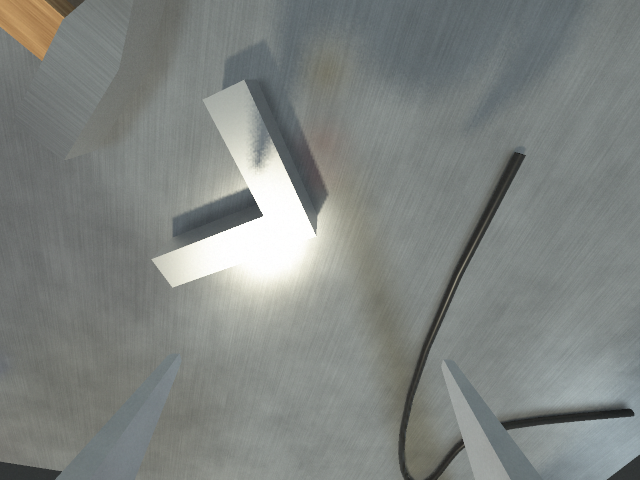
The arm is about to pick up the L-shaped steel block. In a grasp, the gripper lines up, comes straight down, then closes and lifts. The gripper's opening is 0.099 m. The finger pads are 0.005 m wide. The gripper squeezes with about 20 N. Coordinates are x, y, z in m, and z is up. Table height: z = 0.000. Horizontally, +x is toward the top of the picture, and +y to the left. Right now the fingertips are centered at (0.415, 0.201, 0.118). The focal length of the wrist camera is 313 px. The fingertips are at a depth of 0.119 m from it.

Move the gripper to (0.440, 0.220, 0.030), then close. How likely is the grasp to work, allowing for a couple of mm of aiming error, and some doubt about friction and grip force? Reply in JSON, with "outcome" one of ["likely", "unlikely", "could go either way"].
{"outcome": "could go either way"}

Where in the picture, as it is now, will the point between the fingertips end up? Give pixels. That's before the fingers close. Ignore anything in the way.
(284, 210)

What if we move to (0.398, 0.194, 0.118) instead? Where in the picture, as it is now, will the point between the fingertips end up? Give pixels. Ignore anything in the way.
(329, 389)

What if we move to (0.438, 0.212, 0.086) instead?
(288, 262)

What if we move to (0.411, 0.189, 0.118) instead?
(341, 368)

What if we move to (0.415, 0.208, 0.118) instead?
(291, 359)

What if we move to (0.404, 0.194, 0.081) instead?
(329, 315)

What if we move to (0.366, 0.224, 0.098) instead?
(268, 395)

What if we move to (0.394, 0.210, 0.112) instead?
(290, 383)
